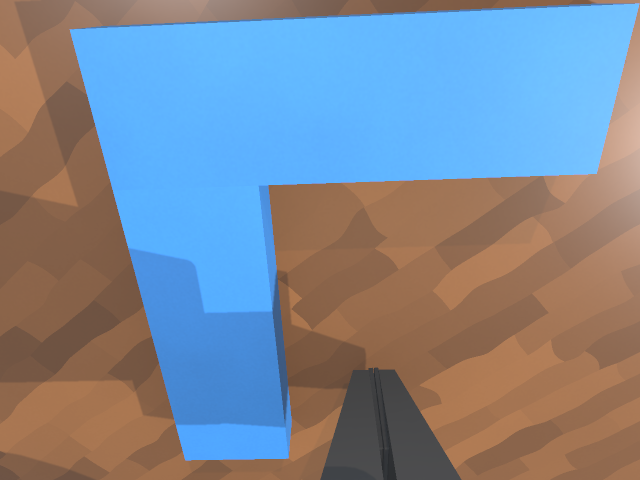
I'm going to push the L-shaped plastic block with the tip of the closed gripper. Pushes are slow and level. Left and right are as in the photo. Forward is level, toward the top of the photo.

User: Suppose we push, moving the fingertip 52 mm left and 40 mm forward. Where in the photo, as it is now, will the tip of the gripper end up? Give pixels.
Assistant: [166, 262]

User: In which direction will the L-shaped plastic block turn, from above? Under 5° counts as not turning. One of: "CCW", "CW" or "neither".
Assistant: CW
